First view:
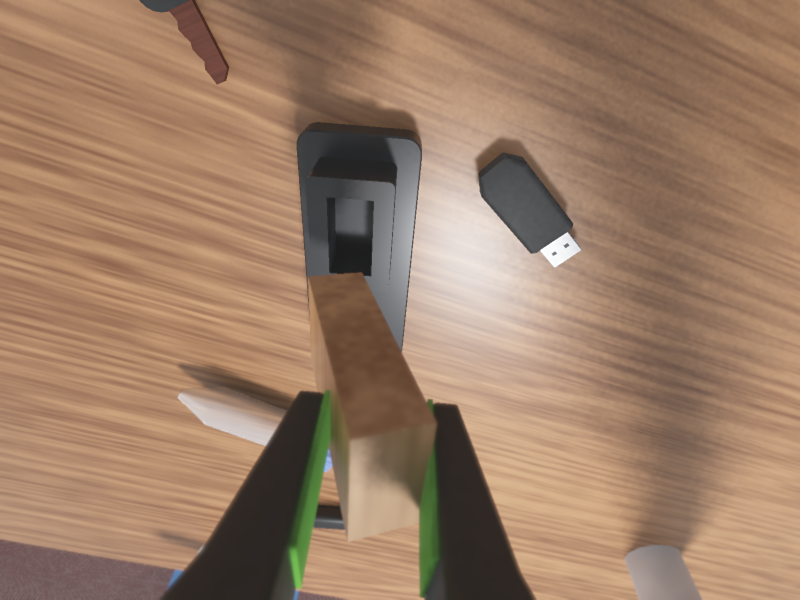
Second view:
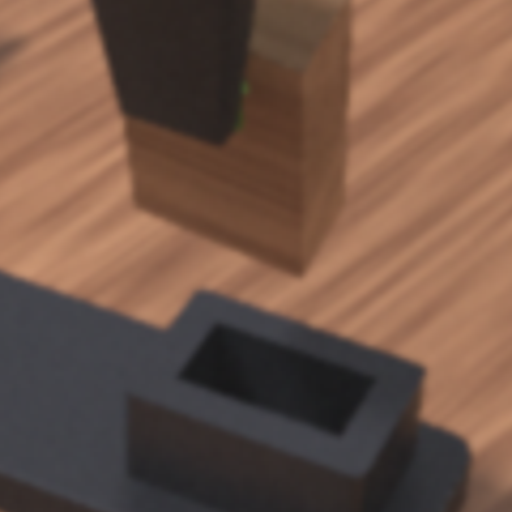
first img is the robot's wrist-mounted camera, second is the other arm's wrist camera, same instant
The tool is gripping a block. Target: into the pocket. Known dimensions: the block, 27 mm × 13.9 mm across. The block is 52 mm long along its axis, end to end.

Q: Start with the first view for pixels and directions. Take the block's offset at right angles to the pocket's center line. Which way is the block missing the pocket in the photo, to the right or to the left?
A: It's missing it to the right.
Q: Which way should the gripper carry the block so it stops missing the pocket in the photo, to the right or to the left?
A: It should carry it to the left.
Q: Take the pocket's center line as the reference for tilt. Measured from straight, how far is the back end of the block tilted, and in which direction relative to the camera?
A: 9.8°, toward the camera
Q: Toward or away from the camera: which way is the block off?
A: Away from the camera
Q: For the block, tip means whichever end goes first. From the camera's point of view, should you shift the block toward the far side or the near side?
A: The near side
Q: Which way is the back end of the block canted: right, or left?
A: It's canted right.
